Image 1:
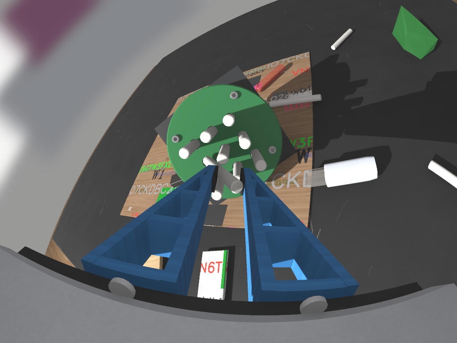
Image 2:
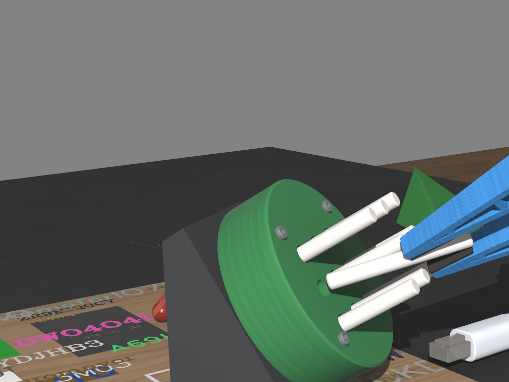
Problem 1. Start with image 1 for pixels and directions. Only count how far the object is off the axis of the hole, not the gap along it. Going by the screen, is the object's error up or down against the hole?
The error is up on the screen.
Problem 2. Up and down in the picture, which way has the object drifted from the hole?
Up
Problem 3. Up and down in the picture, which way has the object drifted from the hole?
Up
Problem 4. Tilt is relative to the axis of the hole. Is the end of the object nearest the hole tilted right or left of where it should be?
left
